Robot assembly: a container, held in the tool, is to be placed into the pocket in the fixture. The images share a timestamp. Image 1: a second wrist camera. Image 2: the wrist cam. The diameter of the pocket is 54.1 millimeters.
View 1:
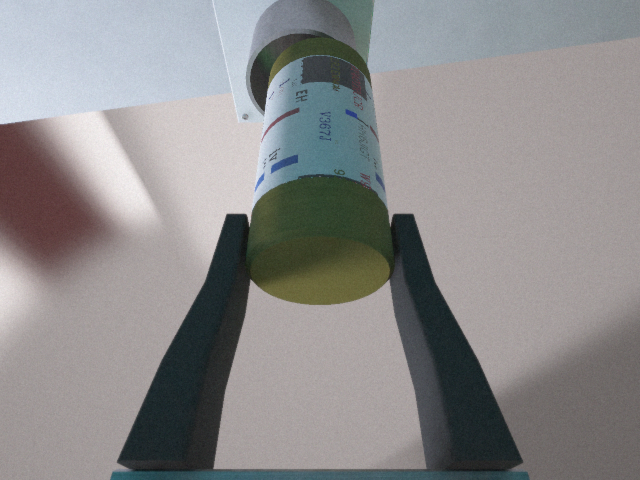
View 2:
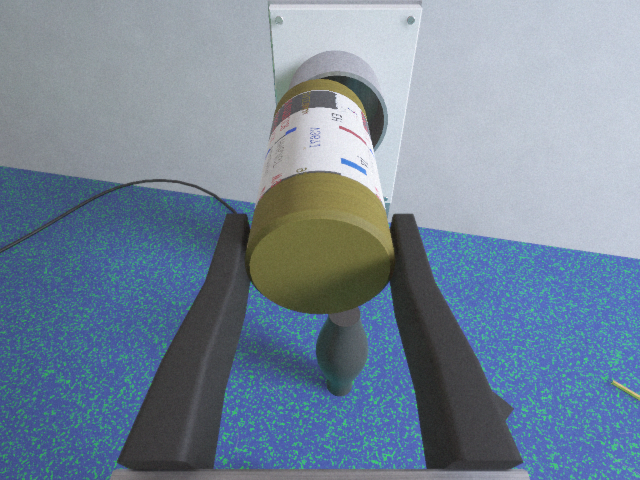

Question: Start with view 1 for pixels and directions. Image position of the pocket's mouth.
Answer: (302, 86)
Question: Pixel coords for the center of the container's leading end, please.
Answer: (319, 86)
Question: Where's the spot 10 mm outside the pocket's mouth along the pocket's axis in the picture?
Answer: (302, 98)
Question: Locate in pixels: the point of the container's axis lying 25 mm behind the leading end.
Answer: (319, 117)
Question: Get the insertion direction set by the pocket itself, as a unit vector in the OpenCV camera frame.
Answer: [0.00, -0.82, 0.57]
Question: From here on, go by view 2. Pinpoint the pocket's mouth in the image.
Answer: (335, 124)
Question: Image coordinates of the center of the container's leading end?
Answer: (320, 125)
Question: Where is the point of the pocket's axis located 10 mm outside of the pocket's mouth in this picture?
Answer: (336, 133)
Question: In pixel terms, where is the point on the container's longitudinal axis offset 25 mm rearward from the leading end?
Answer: (320, 147)
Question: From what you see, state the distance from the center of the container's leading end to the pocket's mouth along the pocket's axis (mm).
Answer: 0.2
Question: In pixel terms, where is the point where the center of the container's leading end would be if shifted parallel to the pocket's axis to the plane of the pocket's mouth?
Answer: (320, 125)
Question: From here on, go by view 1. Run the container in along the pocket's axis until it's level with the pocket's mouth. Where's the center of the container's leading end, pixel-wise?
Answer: (319, 86)
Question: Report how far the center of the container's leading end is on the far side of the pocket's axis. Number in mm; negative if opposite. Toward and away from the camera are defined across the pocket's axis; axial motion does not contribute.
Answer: -0.4
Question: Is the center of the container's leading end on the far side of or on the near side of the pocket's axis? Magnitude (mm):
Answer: 0.4 mm to the near side
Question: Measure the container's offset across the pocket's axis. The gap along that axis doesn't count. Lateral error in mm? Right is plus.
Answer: 8.9 mm
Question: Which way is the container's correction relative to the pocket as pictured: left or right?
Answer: Left
